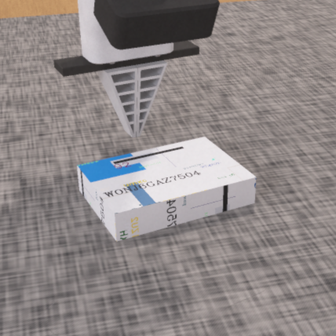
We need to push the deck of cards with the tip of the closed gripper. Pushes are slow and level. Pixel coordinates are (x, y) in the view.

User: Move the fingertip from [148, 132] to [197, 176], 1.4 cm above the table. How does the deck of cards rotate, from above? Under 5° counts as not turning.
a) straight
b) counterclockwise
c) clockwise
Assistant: c
